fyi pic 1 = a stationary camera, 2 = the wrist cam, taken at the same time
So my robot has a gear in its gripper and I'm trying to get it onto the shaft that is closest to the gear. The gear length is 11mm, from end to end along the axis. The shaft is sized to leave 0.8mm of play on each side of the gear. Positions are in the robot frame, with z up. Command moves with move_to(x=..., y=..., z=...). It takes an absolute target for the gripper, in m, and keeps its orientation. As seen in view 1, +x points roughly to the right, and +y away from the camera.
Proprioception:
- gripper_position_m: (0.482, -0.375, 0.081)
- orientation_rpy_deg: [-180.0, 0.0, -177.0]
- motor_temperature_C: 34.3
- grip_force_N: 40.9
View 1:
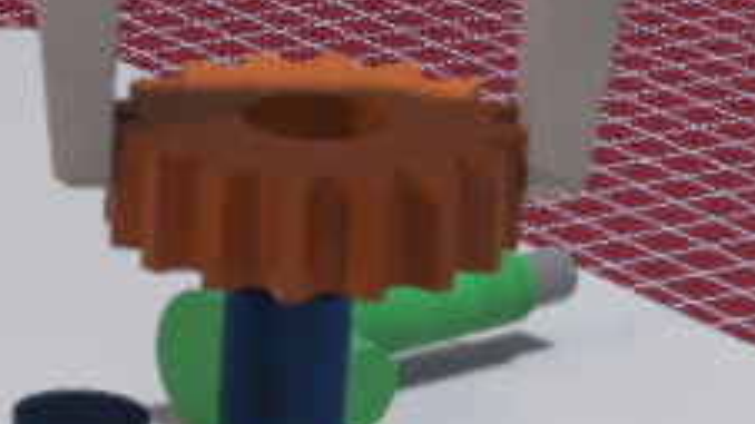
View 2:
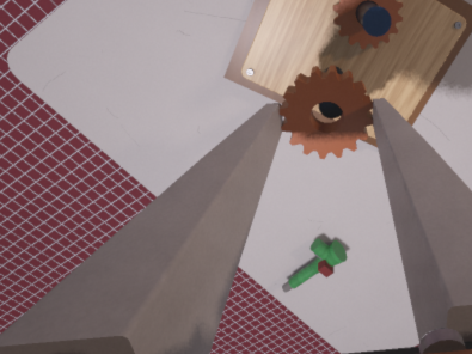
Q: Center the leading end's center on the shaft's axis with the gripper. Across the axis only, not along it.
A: move_to(x=0.480, y=-0.374, z=0.081)
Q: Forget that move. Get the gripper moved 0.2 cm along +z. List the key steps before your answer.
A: Now at (0.482, -0.375, 0.081)
Move by (0.000, 0.000, 0.002)
x: 0.482 + 0.000 = 0.482
y: -0.375 + 0.000 = -0.375
z: 0.081 + 0.002 = 0.083
=> move_to(x=0.482, y=-0.375, z=0.083)
